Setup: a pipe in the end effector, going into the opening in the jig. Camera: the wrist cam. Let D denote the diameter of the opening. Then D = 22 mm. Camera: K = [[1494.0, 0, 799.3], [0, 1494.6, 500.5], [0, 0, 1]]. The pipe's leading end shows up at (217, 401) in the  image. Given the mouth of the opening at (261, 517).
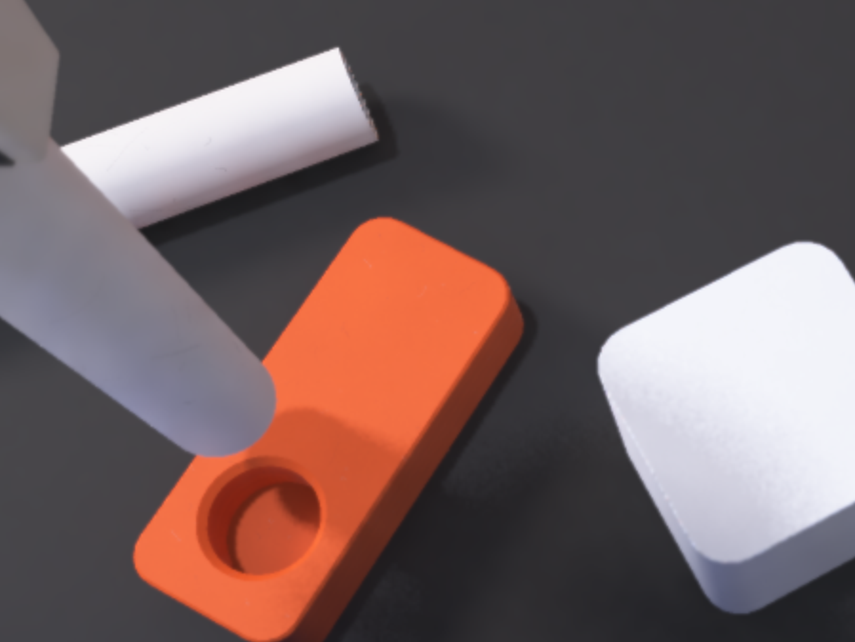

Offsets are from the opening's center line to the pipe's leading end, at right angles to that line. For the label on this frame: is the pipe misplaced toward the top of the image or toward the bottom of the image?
Top
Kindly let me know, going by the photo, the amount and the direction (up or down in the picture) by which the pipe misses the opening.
Up, 13.4 mm
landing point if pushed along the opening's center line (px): (270, 451)
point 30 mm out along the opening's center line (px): (199, 468)
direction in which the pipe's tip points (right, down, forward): [-0.08, 0.20, 0.98]
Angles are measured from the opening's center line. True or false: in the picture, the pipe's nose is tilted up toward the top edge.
True
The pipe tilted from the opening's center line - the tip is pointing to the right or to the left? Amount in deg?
5° left
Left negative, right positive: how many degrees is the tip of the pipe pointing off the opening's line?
-5°
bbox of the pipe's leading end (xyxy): [158, 347, 276, 457]
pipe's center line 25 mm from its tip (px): (170, 360)
